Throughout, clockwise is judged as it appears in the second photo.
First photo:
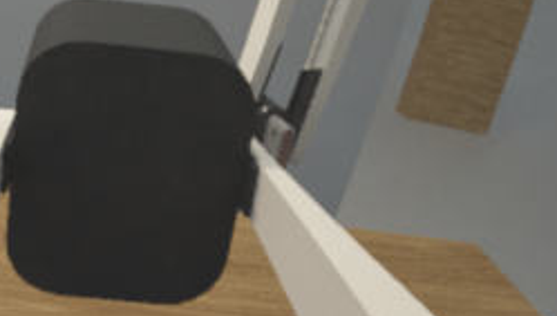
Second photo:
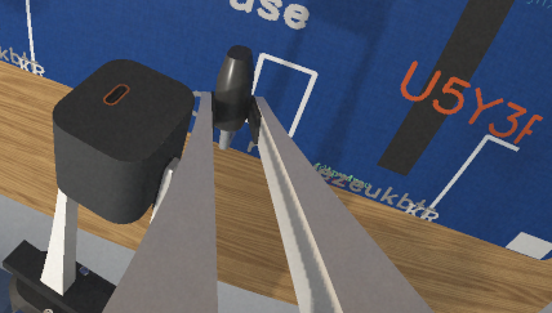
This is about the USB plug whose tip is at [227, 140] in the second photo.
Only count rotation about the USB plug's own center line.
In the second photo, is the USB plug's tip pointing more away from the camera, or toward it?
Away
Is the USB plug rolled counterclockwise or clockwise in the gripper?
Clockwise
